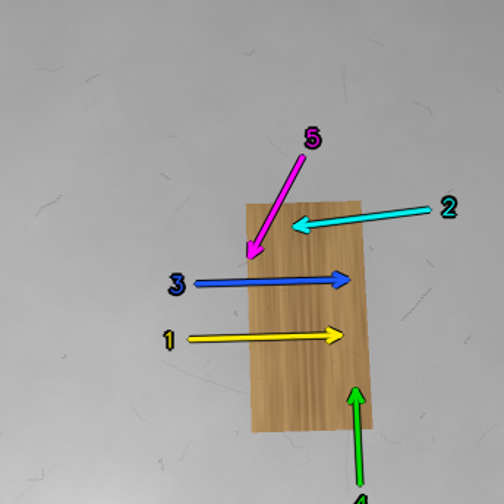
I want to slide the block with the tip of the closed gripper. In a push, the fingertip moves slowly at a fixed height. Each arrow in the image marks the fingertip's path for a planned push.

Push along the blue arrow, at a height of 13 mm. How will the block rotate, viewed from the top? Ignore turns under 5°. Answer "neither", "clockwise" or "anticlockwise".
clockwise
